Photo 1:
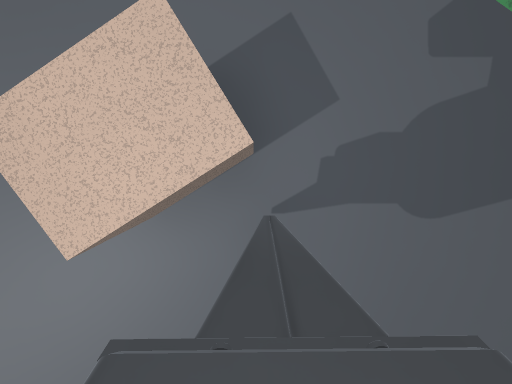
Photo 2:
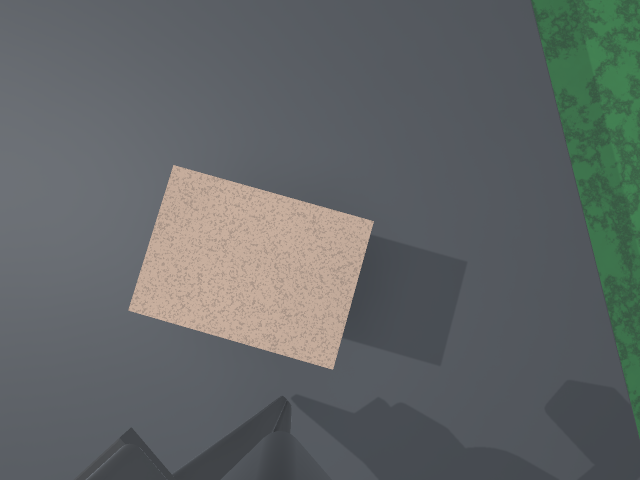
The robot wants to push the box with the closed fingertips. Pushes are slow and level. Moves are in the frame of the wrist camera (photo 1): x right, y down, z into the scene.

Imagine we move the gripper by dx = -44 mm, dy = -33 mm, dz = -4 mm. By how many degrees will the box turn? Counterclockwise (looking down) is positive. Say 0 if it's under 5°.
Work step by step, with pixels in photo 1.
The push goes from [269, 217] to [198, 164].
In photo 1, it goes mostly left.
The center of mass is at [153, 142]. Projected to the push's height, it's at [173, 147].
The push's line passes through the center of mass.
Pushing left, through the center of mass, slides it with almost no turn.
Answer: 0

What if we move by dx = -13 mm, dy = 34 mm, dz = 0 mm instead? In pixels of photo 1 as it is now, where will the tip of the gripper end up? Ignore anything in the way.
[248, 270]
